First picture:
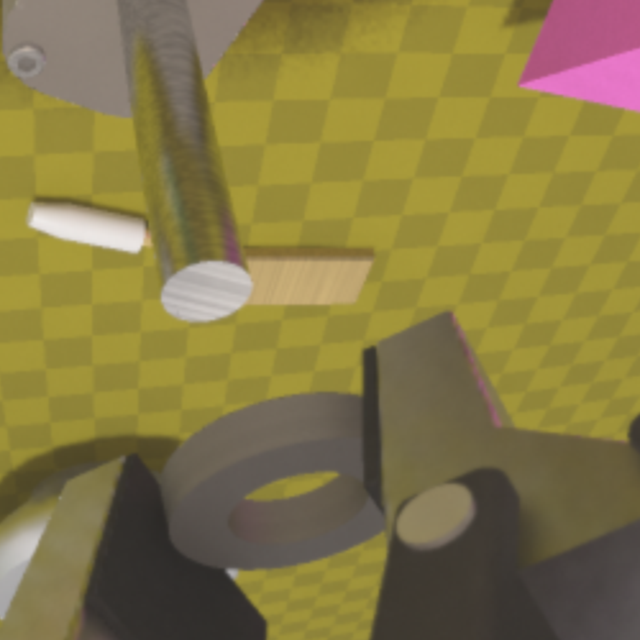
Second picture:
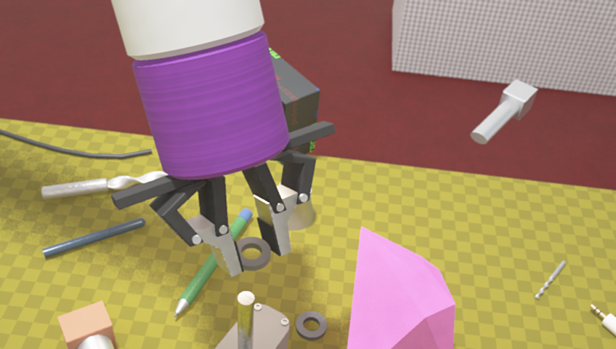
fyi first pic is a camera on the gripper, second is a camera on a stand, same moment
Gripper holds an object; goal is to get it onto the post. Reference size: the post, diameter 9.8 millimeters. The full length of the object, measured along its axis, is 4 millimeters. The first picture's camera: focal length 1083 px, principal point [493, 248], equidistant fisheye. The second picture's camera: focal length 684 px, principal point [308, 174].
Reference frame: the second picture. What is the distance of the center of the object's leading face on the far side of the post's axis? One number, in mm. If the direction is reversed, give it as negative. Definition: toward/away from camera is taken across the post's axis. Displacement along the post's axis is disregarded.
9.3

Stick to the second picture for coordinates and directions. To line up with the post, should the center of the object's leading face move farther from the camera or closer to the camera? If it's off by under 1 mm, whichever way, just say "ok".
Closer

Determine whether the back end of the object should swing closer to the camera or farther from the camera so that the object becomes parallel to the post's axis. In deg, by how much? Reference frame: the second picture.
0°

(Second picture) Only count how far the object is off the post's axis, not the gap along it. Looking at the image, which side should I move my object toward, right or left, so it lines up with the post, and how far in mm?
Left, 2.6 mm

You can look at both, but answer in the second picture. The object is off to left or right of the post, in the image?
Right
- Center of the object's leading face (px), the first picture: [286, 464]
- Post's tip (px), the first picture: [206, 292]
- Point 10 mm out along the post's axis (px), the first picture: [223, 368]
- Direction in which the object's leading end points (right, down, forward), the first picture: [-0.33, -0.74, 0.59]
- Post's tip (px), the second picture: [246, 298]
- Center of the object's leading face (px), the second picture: [251, 256]
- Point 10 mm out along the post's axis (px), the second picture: [246, 287]
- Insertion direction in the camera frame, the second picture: [-0.07, 0.72, 0.69]
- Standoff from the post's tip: 27.3 mm
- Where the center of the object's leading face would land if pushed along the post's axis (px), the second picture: [250, 285]
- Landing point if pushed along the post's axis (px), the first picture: [227, 229]
